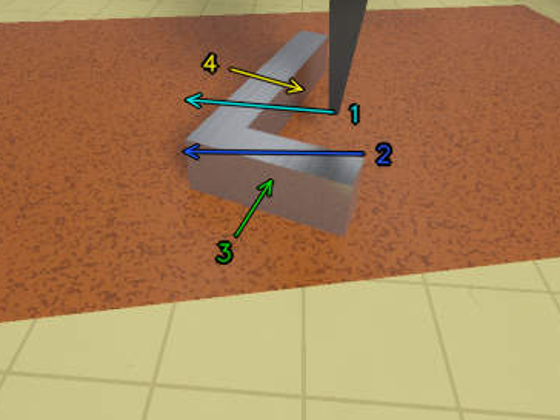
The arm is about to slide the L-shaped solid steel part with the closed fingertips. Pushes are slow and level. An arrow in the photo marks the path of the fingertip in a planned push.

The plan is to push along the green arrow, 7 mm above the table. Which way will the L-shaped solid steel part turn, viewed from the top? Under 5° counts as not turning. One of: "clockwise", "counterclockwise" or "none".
none
